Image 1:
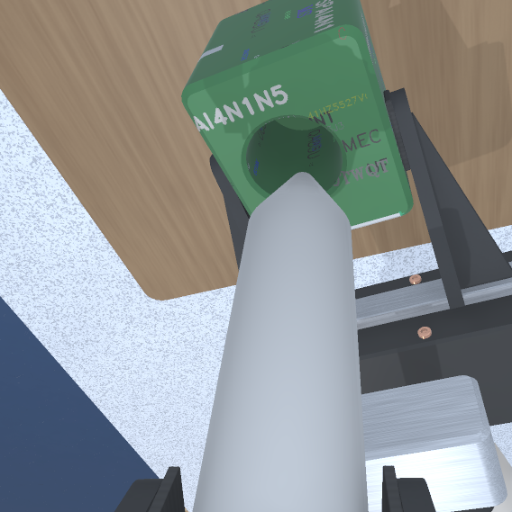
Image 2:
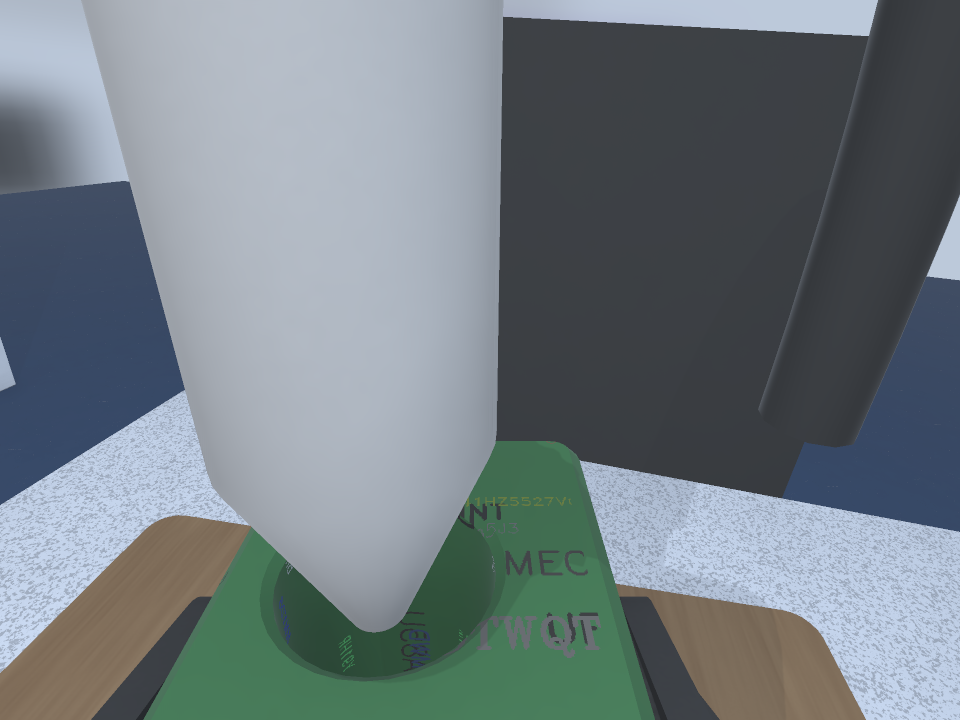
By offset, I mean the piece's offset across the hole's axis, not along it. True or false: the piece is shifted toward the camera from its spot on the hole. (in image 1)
False
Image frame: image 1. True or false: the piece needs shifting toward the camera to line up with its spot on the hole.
True
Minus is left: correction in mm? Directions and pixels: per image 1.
-3.0 mm
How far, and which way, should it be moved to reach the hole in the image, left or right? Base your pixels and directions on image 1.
3.0 mm left
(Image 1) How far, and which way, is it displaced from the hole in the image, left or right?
3.0 mm right
